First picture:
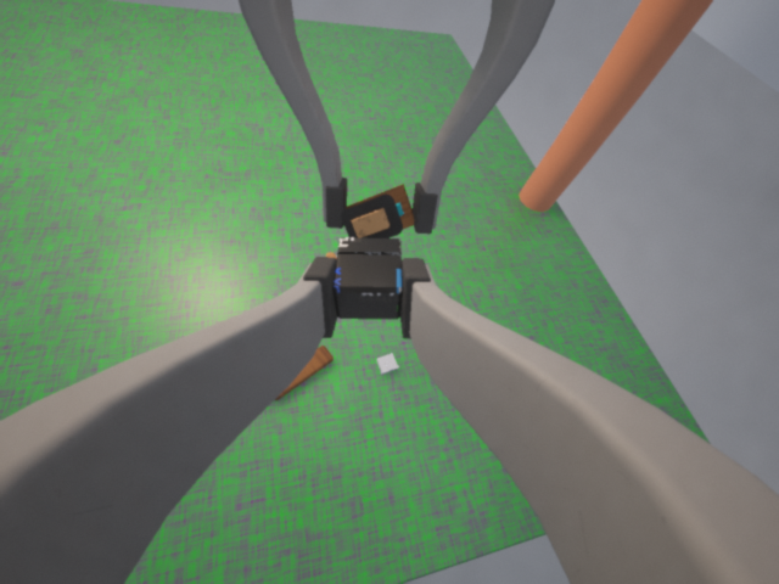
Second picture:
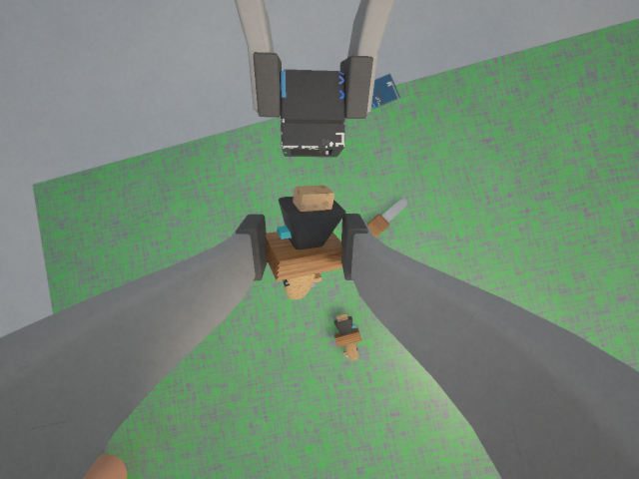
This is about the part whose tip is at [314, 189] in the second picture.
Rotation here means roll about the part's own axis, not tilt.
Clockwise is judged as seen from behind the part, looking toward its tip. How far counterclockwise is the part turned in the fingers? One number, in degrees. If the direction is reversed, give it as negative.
-25
